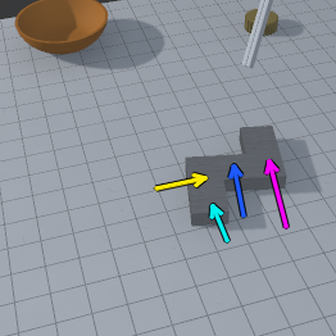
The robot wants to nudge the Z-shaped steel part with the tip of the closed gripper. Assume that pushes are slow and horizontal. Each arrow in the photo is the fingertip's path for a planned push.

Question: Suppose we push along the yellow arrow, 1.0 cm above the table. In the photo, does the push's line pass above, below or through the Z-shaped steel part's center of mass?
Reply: Through it

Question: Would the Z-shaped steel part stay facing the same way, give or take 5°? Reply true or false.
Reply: true
